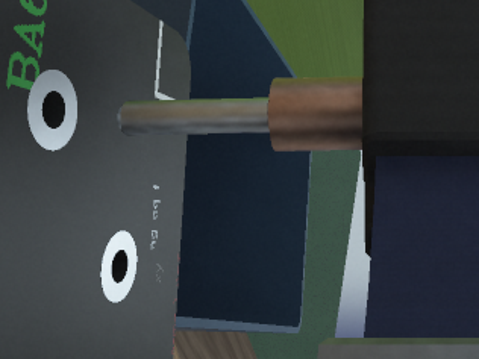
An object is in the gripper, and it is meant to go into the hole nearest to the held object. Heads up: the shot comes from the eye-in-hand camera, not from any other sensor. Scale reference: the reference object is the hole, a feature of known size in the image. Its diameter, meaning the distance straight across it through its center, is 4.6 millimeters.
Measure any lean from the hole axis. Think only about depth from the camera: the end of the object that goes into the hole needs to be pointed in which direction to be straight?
Away from the camera

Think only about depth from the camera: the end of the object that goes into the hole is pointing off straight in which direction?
Toward the camera

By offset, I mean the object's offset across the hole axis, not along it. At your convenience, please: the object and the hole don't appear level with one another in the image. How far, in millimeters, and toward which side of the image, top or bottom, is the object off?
Toward the bottom, 1.2 mm

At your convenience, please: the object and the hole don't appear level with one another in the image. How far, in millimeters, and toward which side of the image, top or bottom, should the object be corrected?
Toward the top, 1.2 mm

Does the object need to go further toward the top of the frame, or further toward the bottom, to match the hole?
Further toward the top

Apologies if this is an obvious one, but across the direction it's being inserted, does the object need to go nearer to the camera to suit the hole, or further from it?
further
